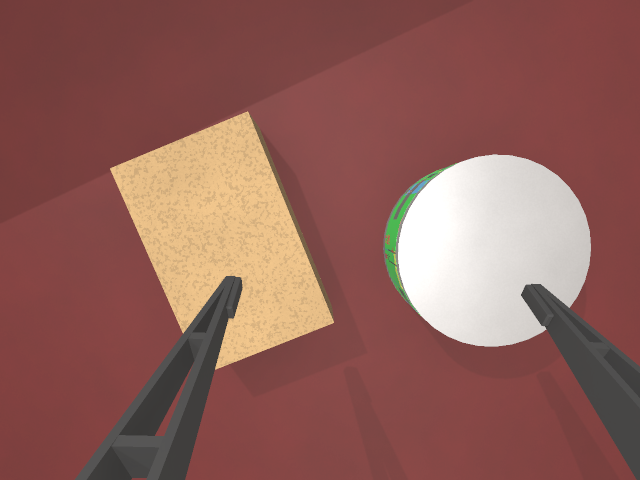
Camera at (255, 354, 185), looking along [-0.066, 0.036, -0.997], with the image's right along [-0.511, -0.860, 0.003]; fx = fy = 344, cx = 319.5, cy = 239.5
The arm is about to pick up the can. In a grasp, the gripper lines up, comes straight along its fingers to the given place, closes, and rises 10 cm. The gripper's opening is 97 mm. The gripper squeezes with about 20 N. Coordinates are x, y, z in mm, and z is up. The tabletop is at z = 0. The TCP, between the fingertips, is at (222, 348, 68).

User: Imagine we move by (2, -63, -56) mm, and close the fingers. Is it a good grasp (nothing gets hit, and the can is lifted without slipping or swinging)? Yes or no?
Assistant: Yes
